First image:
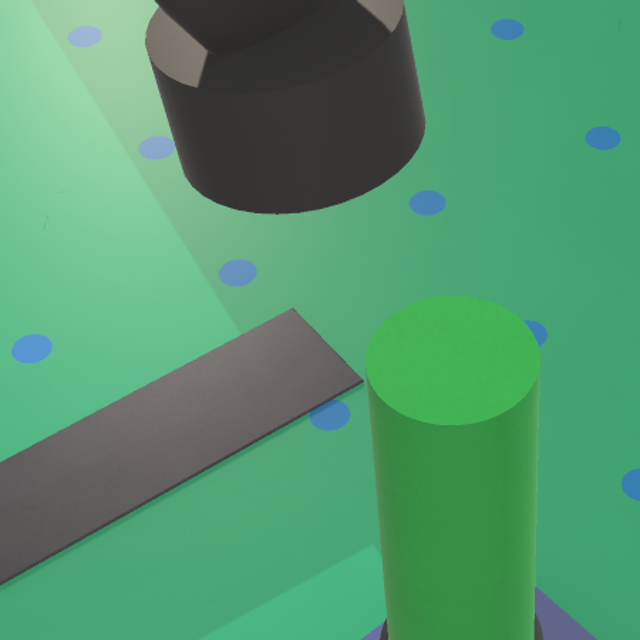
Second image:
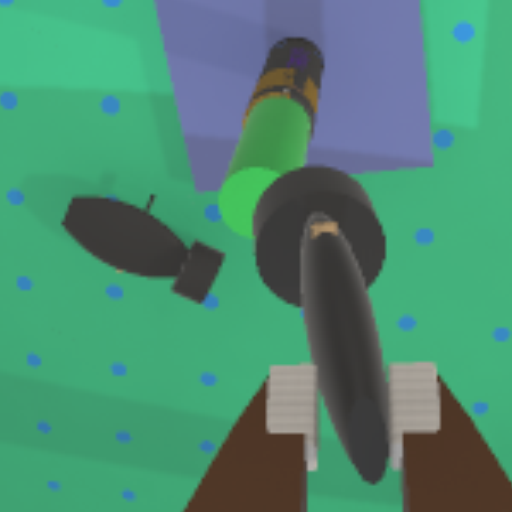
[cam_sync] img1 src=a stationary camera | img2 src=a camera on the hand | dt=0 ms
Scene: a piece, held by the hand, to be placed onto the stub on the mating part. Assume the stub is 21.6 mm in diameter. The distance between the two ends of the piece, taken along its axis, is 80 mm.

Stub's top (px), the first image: (452, 358)
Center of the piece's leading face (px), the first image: (303, 138)
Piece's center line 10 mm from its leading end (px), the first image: (286, 65)
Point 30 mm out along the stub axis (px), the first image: (447, 178)
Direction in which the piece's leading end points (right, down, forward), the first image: [0.09, 0.72, 0.69]
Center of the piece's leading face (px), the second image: (313, 222)
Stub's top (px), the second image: (257, 204)
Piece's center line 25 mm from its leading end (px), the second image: (325, 271)
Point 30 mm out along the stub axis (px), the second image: (244, 258)
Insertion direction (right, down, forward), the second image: [0.02, -0.61, 0.79]
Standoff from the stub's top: 28.4 mm
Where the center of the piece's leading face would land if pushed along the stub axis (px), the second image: (318, 174)
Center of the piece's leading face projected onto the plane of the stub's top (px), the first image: (322, 309)
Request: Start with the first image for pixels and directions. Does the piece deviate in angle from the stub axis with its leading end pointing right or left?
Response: Right
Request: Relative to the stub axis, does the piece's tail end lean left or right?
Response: Left
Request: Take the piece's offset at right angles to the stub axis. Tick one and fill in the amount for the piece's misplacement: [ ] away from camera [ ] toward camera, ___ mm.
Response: Away from camera, 9.8 mm
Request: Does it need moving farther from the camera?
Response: No.
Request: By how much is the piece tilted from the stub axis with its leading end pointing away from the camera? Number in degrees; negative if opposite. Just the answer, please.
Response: -6
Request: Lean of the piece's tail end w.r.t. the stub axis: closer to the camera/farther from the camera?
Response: Farther
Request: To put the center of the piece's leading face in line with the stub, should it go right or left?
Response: Right
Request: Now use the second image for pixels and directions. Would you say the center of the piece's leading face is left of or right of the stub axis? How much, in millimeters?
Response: 14.5 mm right
